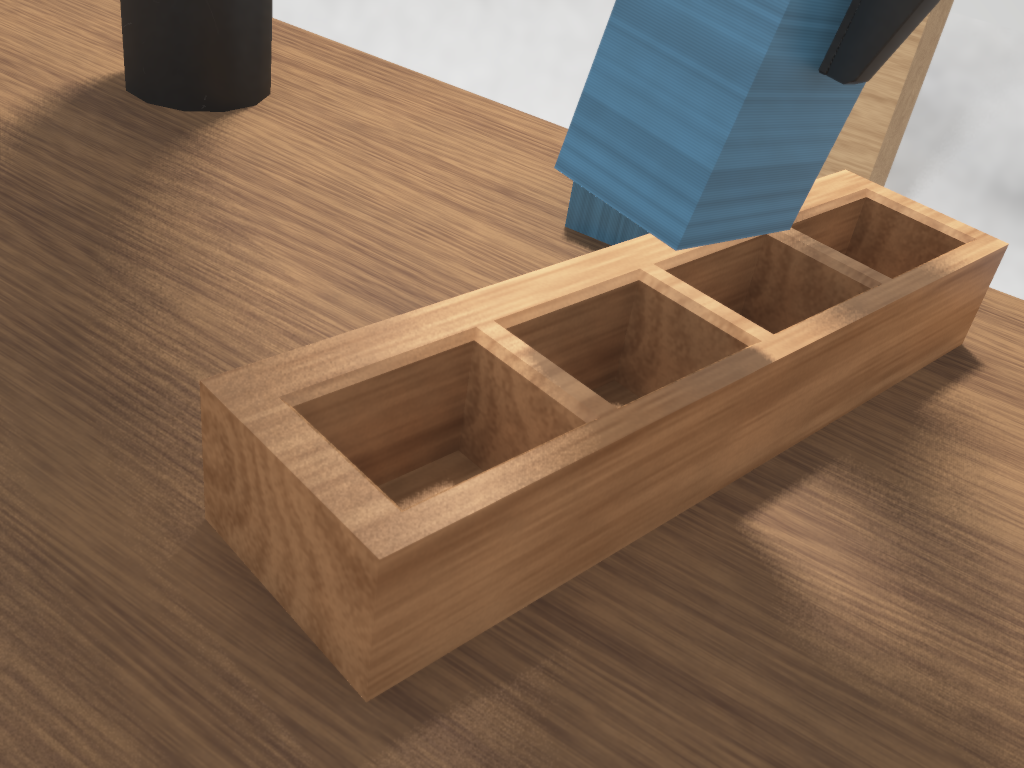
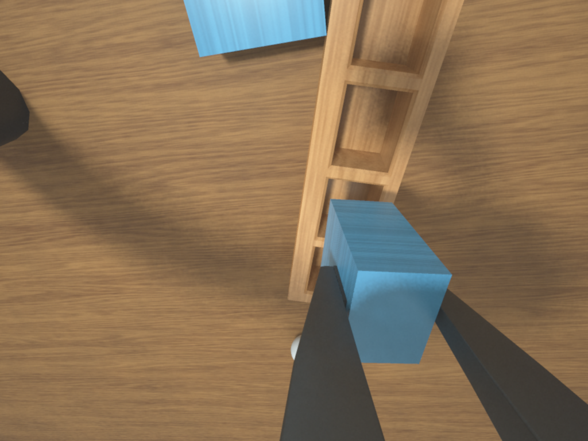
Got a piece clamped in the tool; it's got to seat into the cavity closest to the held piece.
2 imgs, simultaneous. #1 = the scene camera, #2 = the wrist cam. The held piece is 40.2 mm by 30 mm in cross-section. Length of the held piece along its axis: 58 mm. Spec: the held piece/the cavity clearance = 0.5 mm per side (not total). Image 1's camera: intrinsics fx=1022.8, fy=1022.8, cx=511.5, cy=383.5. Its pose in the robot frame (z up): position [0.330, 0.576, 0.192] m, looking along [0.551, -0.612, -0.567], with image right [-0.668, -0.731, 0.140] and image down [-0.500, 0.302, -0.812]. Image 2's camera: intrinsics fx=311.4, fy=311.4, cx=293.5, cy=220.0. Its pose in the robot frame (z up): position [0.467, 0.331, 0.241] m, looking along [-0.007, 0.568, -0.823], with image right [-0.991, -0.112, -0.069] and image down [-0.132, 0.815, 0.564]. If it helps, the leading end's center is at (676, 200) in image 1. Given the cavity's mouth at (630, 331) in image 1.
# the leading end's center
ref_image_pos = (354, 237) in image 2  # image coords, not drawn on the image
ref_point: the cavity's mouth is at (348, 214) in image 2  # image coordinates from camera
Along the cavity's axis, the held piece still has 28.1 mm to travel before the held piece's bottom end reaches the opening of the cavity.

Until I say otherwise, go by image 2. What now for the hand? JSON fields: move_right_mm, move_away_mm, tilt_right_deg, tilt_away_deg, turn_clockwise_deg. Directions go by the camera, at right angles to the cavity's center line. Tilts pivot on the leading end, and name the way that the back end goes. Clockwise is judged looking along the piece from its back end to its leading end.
{"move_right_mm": -1.3, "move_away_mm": 4.4, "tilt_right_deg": -8, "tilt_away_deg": 7, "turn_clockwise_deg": 2}
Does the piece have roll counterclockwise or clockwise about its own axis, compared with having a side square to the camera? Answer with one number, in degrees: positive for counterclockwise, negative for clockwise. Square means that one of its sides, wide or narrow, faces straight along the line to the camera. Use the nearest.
-30
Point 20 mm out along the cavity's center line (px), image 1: (651, 243)
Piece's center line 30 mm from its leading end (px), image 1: (743, 47)
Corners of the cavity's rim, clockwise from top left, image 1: (505, 322), (640, 273), (750, 339), (618, 401)
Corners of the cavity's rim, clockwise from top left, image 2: (328, 179), (384, 187), (366, 245), (317, 238)
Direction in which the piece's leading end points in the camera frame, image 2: [-0.04, -0.44, 0.90]
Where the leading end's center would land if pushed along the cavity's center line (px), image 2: (350, 207)
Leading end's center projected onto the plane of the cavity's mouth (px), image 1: (644, 324)
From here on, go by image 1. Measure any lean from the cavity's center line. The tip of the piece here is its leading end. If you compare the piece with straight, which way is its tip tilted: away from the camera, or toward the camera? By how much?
Toward the camera, 4 degrees
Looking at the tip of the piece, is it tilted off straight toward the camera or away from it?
Toward
